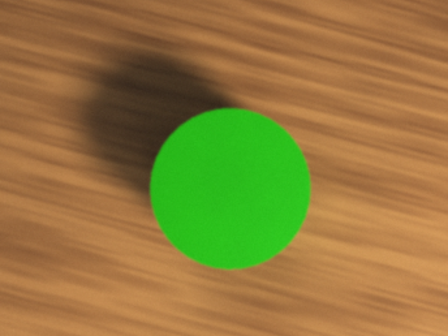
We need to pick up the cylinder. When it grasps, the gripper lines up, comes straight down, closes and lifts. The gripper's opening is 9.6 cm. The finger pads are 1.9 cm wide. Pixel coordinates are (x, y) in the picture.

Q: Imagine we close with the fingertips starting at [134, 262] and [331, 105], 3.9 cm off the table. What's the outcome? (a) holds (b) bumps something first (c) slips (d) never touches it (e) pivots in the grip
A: a
